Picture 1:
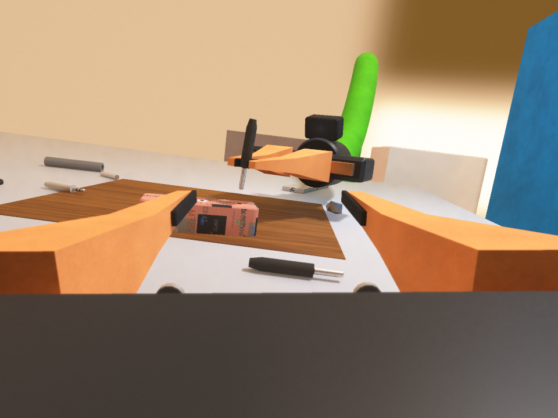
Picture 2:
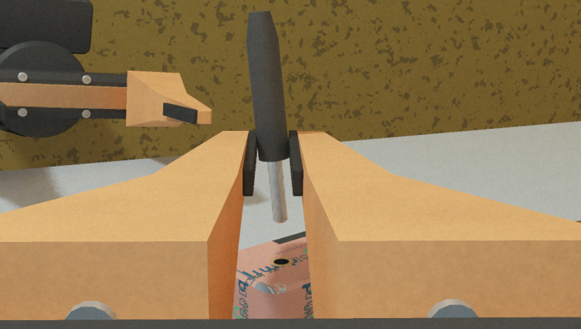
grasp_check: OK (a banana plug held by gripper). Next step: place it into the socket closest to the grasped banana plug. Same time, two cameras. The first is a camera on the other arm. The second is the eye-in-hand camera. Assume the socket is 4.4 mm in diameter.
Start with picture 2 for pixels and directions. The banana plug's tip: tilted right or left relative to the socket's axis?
right
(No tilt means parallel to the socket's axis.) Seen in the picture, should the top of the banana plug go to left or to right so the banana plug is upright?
right
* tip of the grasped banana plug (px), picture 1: (240, 189)
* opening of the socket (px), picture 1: (239, 203)
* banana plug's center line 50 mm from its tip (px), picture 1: (251, 127)
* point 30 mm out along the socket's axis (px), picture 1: (243, 166)
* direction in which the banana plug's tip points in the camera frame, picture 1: [-0.19, 0.96, 0.21]
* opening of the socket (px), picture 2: (281, 261)
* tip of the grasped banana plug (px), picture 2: (280, 221)
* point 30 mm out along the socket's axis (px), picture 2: (279, 156)
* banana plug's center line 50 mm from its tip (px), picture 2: (261, 36)
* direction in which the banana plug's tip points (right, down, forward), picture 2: [0.09, 0.96, 0.25]
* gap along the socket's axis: 11.8 mm
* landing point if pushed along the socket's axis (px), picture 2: (281, 261)
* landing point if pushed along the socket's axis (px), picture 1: (239, 203)
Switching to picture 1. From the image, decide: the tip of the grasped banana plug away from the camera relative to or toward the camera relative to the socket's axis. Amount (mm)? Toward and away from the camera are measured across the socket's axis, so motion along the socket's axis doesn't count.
0.0 mm
